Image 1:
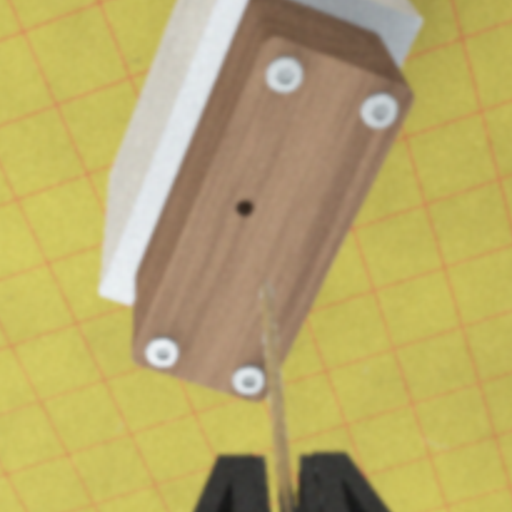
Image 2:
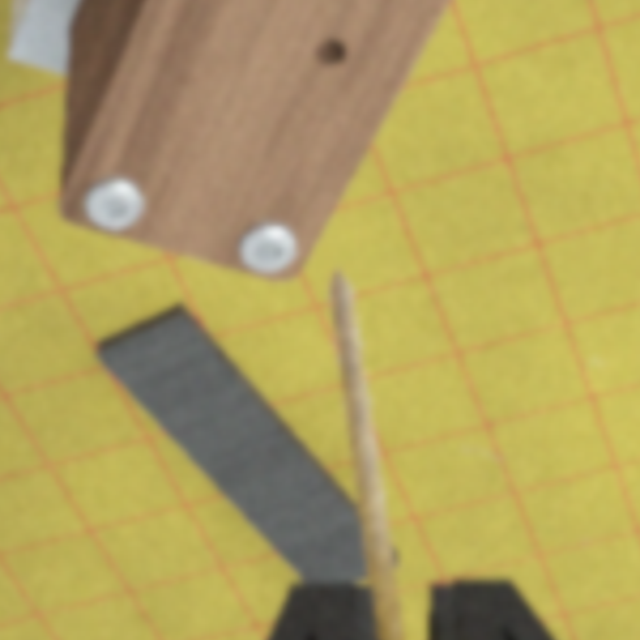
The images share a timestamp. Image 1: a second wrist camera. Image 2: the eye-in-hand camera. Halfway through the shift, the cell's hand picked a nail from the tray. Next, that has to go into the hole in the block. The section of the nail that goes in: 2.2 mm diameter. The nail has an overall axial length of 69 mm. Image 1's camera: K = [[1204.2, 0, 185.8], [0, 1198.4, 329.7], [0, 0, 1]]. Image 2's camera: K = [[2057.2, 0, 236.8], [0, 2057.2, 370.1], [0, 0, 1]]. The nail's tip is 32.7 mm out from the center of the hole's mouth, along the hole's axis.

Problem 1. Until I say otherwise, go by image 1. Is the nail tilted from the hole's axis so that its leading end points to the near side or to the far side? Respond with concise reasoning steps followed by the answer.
If it were straight, the nail would be seen about 27° from end-on
It's seen about 33° from end-on
Its tail end leans 33 - 27 = 6° to the far side, so its leading end points to the near side
=> Near side
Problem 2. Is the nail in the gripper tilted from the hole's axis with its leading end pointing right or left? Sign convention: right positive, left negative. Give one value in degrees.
2
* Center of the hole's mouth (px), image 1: (245, 208)
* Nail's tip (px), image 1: (265, 278)
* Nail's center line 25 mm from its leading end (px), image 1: (273, 370)
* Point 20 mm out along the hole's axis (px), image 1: (252, 254)
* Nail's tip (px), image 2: (336, 269)
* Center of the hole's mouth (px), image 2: (330, 53)
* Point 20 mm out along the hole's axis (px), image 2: (341, 171)
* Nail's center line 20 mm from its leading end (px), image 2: (356, 401)
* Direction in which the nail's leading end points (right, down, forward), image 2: [-0.05, -0.62, 0.78]
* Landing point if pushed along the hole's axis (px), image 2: (318, 67)
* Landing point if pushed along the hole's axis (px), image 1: (251, 199)
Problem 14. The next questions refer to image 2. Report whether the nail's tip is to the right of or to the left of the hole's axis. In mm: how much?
1.4 mm left
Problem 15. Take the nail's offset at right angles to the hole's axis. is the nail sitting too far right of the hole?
no
